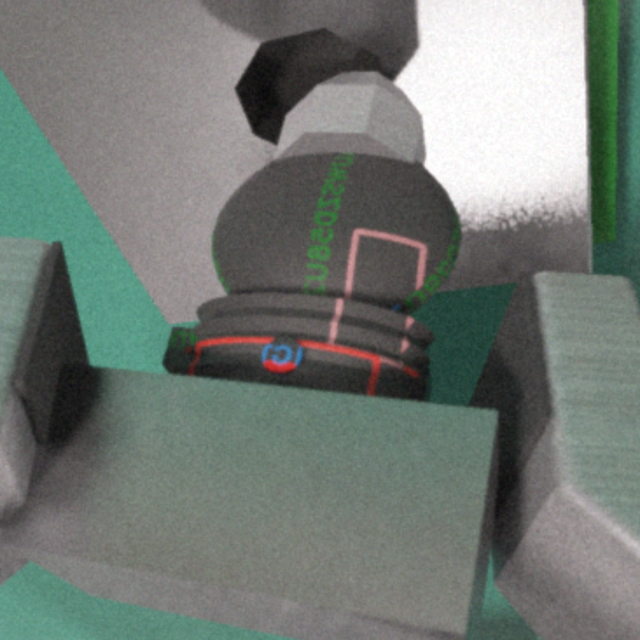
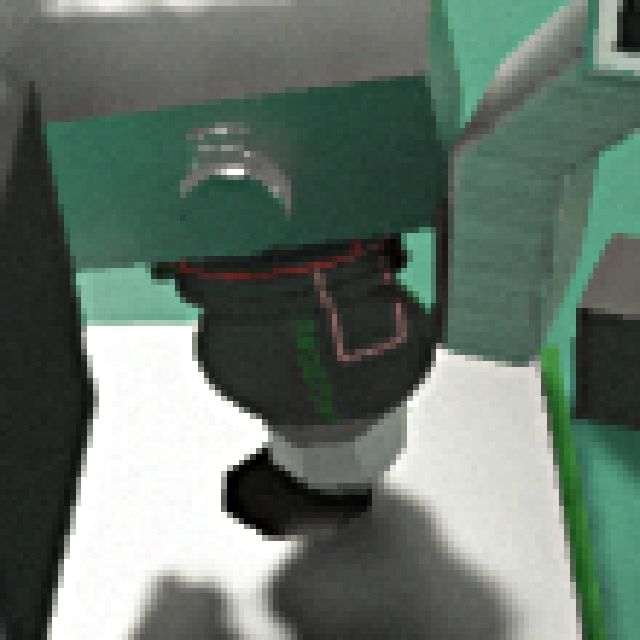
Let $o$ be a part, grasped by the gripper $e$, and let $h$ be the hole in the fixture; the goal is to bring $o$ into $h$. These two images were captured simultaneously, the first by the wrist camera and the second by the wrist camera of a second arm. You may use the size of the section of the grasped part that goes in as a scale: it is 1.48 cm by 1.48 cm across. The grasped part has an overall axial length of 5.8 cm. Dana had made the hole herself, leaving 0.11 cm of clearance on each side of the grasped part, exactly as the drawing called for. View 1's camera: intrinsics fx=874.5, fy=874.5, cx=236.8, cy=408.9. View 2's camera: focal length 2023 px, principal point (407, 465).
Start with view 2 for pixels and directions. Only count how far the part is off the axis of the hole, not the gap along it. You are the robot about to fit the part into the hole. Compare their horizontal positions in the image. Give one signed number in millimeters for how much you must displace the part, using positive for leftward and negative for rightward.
+6.4 mm

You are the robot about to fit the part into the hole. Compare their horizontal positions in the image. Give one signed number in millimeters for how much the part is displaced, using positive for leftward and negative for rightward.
-6.4 mm

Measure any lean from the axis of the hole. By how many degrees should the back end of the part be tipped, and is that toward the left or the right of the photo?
9.9°, toward the right.

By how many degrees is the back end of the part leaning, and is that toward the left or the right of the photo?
9.9°, toward the left.

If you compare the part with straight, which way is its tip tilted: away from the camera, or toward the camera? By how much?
Away from the camera, 5.9 degrees

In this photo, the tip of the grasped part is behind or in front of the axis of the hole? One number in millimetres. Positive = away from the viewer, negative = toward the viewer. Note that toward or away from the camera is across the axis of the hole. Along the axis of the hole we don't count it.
+0.2
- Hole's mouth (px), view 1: (312, 98)
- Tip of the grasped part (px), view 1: (365, 101)
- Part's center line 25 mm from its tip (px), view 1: (318, 293)
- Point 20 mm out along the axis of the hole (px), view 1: (298, 226)
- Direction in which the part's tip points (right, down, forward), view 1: [0.24, -0.90, 0.36]
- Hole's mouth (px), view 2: (295, 488)
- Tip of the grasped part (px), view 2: (350, 463)
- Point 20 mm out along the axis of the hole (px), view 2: (284, 345)
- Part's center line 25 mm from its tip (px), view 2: (300, 299)
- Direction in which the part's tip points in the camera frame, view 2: [0.19, 0.67, 0.71]
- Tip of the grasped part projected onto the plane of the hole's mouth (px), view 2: (351, 483)
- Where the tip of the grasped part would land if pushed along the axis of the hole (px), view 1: (366, 84)

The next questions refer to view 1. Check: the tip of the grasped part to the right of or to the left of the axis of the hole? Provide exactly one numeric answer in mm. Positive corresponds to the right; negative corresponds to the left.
+5.9

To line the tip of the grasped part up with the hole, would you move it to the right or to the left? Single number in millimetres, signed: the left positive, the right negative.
+5.9
